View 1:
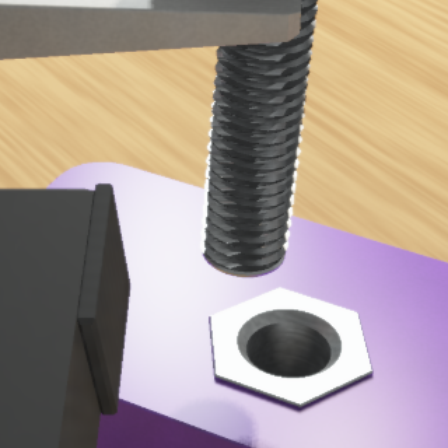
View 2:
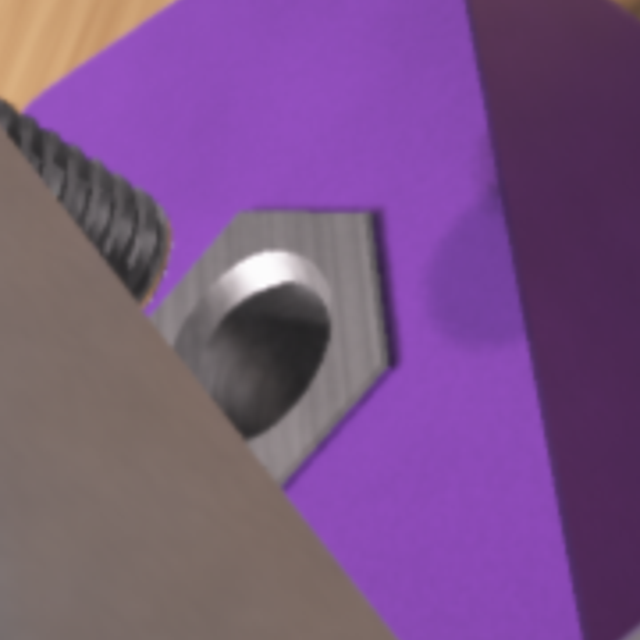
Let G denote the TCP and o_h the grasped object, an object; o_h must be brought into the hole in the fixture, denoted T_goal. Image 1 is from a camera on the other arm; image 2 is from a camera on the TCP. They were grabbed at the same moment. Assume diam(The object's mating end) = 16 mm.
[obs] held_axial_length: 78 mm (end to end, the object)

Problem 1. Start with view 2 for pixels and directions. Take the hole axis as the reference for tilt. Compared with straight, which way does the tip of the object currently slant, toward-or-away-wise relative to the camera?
Toward the camera
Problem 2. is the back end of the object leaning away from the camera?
yes
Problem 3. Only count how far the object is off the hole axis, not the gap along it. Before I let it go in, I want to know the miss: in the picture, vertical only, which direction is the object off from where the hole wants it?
Down
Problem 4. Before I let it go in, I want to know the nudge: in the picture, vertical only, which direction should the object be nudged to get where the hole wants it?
Up
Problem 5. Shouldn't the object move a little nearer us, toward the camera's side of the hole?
No
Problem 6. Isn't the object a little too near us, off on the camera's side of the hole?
Yes
